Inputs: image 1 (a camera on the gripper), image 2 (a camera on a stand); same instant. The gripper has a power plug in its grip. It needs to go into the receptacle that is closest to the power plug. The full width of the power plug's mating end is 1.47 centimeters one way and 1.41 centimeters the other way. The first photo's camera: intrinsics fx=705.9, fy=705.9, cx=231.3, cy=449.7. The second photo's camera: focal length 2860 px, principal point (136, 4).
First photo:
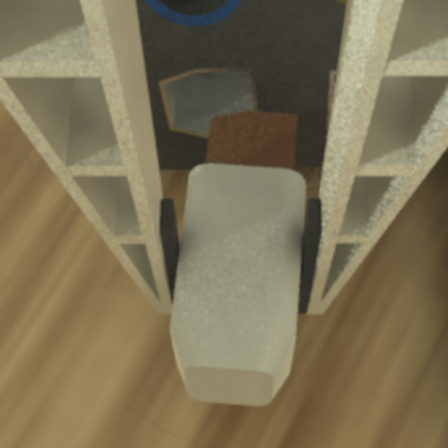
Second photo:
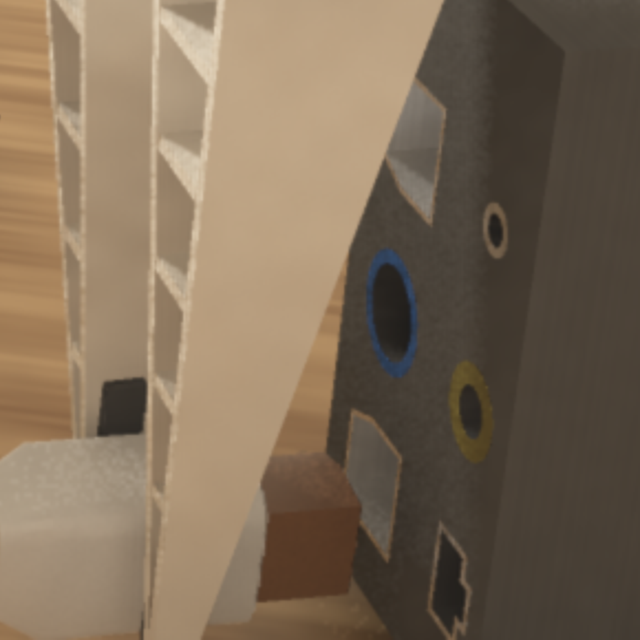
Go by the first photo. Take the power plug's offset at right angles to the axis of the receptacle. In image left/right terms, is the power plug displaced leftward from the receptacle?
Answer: No

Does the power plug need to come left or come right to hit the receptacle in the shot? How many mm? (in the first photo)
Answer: Left, 8.1 mm

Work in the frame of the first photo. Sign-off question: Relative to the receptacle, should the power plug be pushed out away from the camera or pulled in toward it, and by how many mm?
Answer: Out away from the camera, 1.1 mm

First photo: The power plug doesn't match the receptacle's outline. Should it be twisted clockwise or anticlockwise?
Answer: anticlockwise

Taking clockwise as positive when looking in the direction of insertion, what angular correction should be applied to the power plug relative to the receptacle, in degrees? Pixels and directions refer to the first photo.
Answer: -5°

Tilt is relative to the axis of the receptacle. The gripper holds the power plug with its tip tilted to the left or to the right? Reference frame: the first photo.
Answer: The tip is tilted to the right.

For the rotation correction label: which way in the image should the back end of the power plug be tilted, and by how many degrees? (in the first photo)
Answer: Right, 3°
